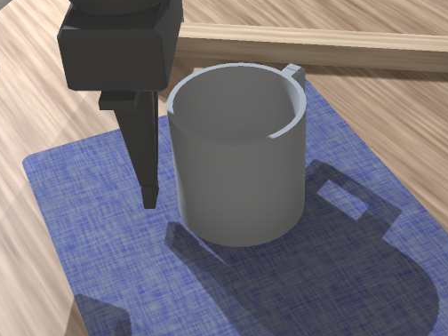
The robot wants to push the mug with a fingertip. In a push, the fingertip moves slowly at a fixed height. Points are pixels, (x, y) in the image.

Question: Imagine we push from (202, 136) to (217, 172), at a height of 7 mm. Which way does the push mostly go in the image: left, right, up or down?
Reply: down

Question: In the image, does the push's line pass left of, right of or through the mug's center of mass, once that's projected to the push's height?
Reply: Left of it

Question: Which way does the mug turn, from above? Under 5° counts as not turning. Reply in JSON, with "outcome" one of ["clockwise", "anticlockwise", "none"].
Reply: {"outcome": "anticlockwise"}
